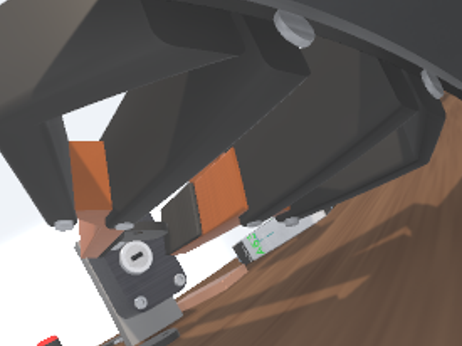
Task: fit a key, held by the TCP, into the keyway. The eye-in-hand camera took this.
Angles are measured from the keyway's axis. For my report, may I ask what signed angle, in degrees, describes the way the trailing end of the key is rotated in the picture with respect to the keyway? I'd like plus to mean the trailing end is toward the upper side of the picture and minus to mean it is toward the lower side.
-7.8°
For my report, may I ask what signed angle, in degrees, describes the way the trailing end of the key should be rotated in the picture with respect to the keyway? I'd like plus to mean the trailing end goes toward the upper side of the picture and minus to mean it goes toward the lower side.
+7.8°
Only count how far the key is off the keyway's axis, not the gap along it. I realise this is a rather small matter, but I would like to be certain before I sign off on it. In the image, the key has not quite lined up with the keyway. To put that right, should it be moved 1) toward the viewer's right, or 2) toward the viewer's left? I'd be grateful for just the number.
1
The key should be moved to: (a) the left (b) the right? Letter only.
b
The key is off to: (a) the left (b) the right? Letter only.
a
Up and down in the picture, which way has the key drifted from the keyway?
Up
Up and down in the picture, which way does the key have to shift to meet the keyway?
Down
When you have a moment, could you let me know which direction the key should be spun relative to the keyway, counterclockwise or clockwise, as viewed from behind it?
Counterclockwise
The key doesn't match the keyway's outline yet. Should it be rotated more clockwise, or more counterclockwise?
It should be rotated more counterclockwise.
